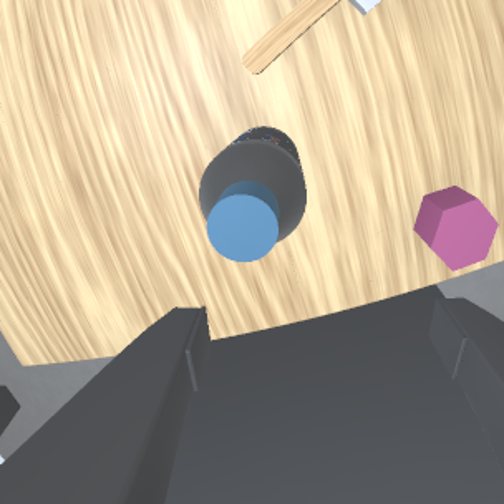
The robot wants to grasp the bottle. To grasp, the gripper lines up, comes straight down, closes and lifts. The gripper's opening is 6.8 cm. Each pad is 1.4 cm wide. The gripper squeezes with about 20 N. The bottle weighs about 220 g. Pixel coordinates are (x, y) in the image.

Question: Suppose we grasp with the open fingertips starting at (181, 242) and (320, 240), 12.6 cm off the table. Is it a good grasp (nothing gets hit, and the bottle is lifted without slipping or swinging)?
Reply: No.
